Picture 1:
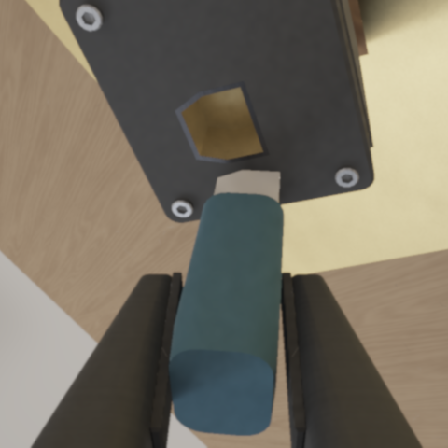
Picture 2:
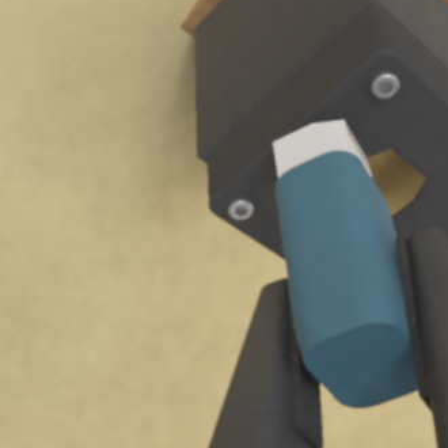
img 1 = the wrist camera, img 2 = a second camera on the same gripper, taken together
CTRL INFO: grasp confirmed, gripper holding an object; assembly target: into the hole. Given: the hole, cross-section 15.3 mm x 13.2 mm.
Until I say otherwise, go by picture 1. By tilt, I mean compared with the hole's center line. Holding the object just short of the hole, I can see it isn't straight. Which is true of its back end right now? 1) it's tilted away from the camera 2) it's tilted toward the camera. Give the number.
2
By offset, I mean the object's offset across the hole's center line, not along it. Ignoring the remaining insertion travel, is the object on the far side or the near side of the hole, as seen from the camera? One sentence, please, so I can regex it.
It is on the far side.
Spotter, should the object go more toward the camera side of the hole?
Yes
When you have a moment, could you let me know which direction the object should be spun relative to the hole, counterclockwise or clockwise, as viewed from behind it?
Counterclockwise
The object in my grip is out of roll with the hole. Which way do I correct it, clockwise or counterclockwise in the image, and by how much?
Counterclockwise, by 18°.
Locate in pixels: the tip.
[248, 199]
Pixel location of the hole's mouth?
[220, 127]
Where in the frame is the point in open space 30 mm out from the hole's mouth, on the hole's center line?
[195, 227]
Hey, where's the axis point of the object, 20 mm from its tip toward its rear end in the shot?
[239, 263]
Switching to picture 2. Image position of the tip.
[323, 154]
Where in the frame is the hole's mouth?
[382, 184]
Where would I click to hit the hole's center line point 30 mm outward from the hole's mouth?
[414, 297]
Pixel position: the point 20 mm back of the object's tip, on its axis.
[339, 231]
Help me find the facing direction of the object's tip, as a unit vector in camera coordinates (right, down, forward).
[-0.08, -0.71, 0.70]
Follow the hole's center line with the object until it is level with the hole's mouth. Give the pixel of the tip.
[321, 143]
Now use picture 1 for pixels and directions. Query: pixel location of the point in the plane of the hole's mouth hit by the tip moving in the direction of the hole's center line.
[249, 189]
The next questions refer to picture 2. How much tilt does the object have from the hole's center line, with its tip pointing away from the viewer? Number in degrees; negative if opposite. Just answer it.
-3
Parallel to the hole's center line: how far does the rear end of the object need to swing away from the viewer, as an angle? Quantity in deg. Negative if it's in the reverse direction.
-3
